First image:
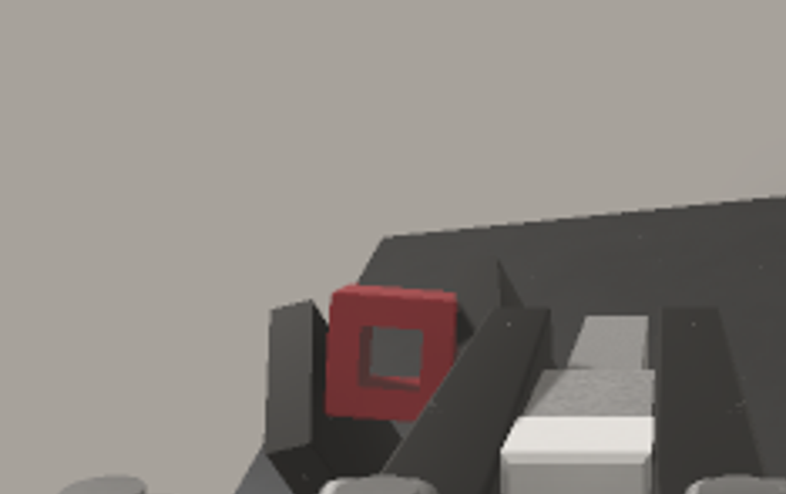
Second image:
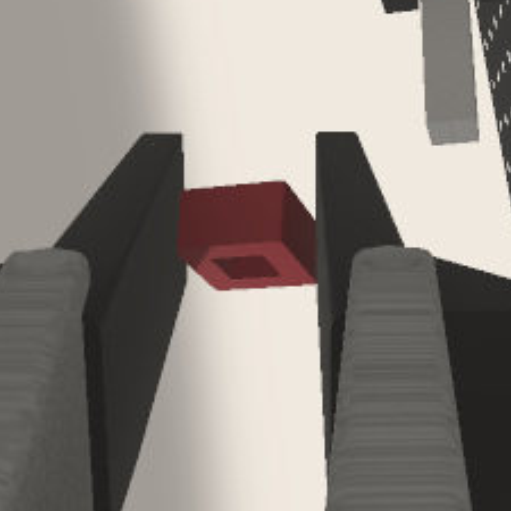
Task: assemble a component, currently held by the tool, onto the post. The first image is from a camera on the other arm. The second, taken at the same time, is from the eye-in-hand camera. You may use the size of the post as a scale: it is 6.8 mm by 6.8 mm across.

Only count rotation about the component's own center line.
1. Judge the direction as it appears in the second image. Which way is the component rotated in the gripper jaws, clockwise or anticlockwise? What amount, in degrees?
Anticlockwise, 19°

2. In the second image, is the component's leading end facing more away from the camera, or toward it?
Away
